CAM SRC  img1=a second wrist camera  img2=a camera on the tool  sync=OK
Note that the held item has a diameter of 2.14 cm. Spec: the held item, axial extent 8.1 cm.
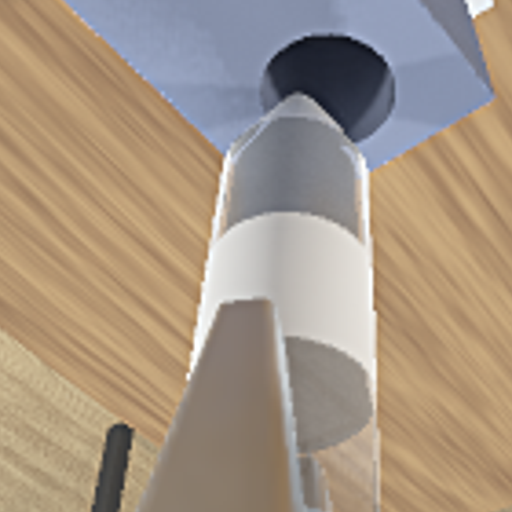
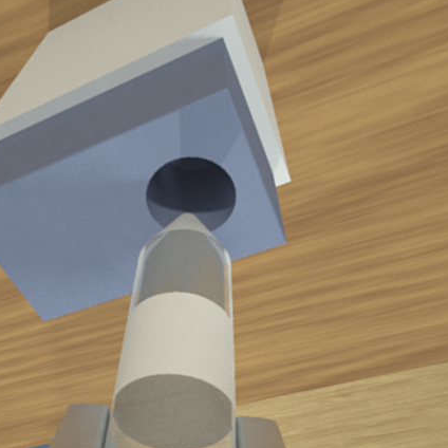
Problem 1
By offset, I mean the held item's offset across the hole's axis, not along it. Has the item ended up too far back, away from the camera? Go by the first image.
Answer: Yes
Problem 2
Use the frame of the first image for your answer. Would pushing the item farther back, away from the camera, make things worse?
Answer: Yes
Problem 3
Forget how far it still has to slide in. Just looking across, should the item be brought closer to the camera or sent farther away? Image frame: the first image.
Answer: closer
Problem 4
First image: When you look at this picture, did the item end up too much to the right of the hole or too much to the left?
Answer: left
